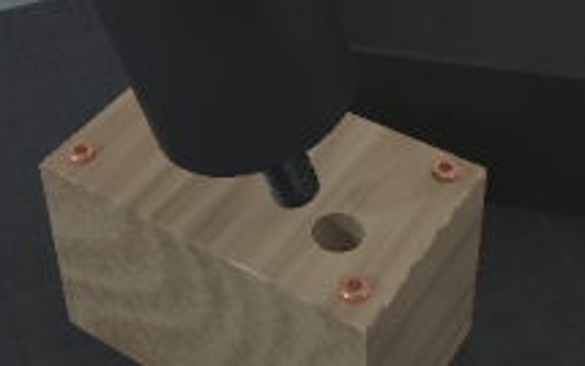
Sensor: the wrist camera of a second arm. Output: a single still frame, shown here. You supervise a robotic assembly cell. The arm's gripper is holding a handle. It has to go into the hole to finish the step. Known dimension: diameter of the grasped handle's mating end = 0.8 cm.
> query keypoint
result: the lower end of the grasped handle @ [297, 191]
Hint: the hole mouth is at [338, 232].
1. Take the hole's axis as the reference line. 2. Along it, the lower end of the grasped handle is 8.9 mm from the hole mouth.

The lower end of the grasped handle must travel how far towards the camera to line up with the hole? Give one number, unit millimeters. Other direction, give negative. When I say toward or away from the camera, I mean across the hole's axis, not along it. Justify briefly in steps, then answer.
Lower end at [297, 191], hole at [338, 232]
Gap along the axis ≈ 8.9 mm
Pushed straight in, it lands at [298, 229]
Its miss has a component of 2.7 px away from the camera
Scale that way ≈ 4.5 px/mm
Offset = 2.7 / 4.5 = 0.6 mm
Answer: 0.6
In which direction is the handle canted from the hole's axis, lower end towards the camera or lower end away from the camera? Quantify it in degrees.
Away, 3 degrees
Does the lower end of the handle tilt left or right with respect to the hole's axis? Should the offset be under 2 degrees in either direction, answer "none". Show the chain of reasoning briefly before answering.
Lower end at [297, 191]
30 mm back along its center line: [237, 57]
If it were straight, that would be at [293, 43]
The difference has a component of 56.0 px left
At about 6.79 px/mm, that's 56.0 / 6.79 = 8.2 mm
Its tail end leans asin(8.2 / 30) = 16° that way, so its lower end points right
Answer: Right
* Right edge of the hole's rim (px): [364, 232]
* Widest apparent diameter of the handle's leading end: 47 px
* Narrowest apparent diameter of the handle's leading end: 34 px
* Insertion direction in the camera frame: [0.04, 0.83, 0.55]
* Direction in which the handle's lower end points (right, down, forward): [0.32, 0.77, 0.55]
